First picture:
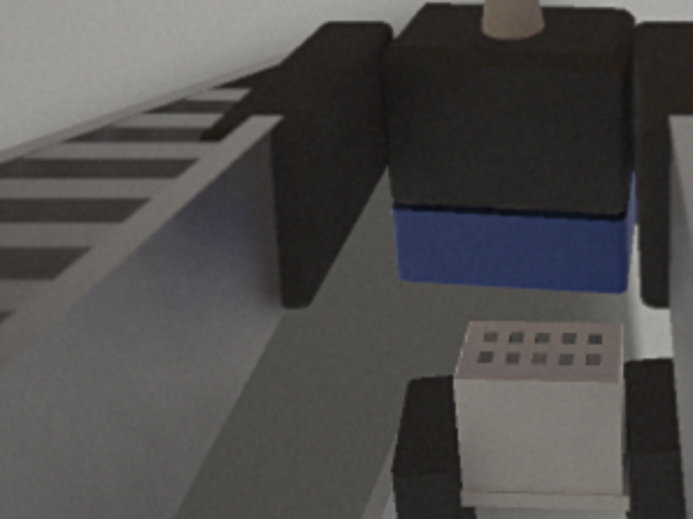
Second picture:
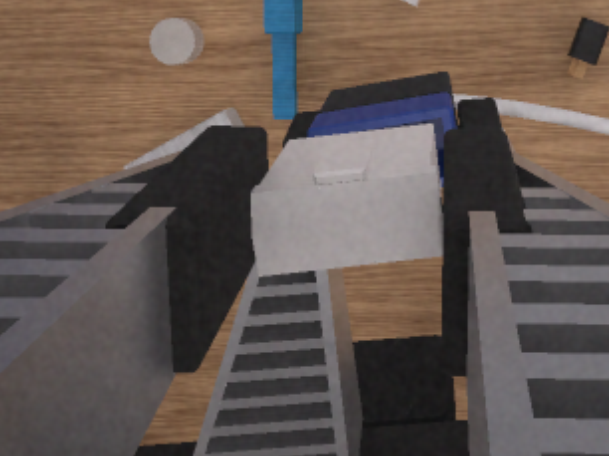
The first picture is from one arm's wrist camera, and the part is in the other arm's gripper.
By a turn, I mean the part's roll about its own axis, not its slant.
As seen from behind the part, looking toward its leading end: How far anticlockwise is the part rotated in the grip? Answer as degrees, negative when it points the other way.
8
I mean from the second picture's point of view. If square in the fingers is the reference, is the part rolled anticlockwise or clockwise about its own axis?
Anticlockwise
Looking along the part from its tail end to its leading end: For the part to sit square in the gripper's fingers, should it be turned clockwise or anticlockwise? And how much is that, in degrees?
Clockwise, 8°
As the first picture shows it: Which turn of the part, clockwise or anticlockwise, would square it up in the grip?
Anticlockwise
